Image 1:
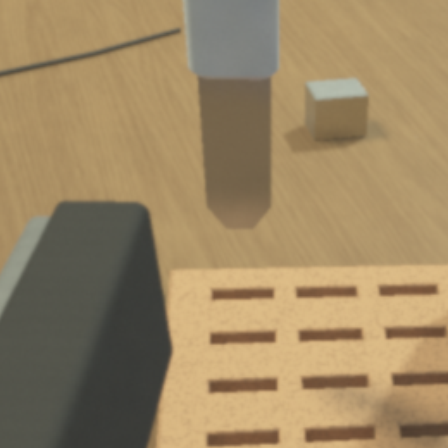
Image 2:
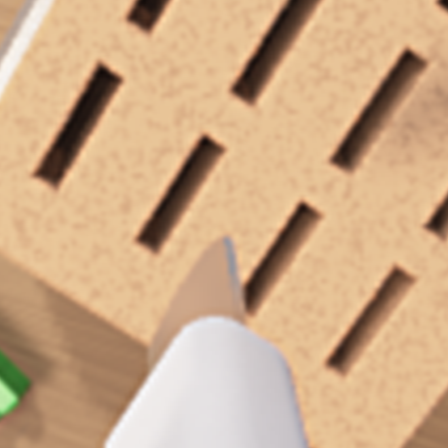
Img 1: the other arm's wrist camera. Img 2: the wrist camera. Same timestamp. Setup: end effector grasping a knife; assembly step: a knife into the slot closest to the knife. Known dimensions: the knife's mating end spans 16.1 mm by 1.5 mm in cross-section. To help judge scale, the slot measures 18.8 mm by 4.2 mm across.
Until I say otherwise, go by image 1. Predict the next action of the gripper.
It's lined up and straight, so guide it straight in.
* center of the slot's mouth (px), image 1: [243, 337]
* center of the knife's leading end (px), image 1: [240, 228]
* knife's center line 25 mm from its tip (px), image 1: [237, 149]
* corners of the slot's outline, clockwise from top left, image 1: [210, 332], [275, 330], [276, 341], [209, 343]
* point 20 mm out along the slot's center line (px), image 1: [241, 288]
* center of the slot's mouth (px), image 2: [180, 196]
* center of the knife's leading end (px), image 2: [189, 275]
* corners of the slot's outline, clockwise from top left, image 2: [203, 133], [227, 149], [158, 257], [134, 242]
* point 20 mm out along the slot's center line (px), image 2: [181, 229]
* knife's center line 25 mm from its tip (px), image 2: [192, 340]
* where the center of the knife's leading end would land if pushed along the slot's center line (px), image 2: [185, 196]
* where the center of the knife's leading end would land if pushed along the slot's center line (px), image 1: [244, 338]
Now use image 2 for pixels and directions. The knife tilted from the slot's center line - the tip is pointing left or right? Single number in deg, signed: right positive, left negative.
0
